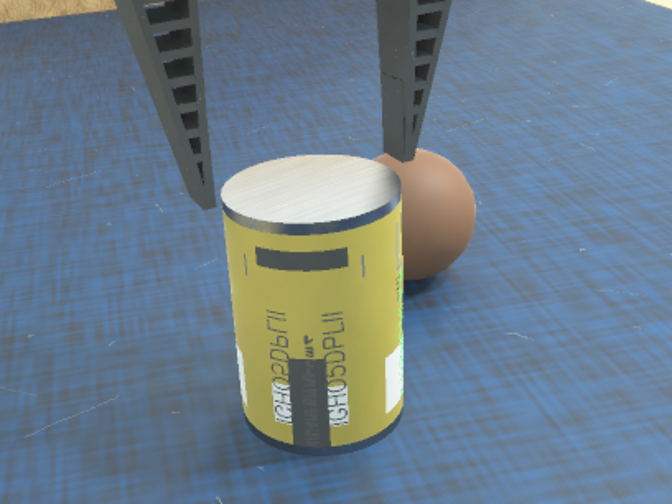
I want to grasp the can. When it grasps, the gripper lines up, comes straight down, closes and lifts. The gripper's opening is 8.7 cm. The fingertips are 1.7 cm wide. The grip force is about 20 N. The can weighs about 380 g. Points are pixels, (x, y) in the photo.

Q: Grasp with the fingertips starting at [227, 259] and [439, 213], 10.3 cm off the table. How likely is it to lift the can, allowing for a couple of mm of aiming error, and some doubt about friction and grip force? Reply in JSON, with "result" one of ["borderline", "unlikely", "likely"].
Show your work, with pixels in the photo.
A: Way in: clear.
The fingers overlap it by 0.7 cm from their tips.
They meet a corner or a slope.
That's too steep for friction to hold.
Answer: {"result": "unlikely"}
